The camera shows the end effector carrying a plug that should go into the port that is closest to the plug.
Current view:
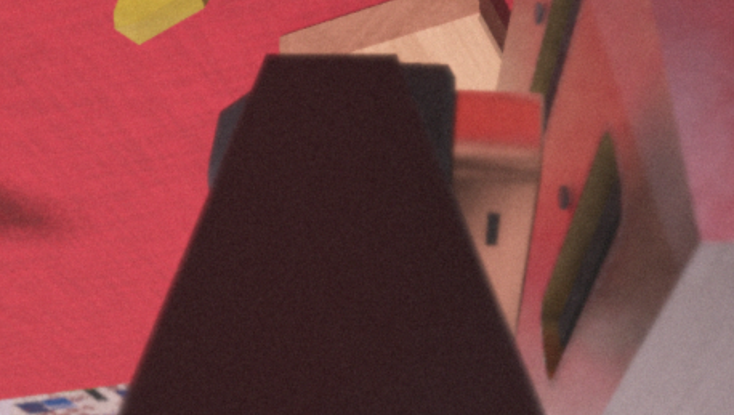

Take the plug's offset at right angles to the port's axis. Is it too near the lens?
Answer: No
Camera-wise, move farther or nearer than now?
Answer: Nearer
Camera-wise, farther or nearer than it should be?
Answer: Farther
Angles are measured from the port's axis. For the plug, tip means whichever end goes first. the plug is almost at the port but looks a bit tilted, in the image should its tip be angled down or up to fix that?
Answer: its tip should be angled up.
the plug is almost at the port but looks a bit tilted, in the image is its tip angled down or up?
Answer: its tip is angled down.
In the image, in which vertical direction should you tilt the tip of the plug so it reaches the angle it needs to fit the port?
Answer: Up
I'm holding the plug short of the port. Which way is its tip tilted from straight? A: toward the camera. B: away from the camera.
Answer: A
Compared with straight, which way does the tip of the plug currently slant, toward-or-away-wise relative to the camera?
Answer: Toward the camera
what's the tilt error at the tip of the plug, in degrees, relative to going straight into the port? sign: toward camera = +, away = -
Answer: +7°
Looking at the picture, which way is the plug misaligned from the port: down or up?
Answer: Up
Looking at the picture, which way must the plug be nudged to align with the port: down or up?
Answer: Down
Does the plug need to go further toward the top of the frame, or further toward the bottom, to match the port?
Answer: Further toward the bottom
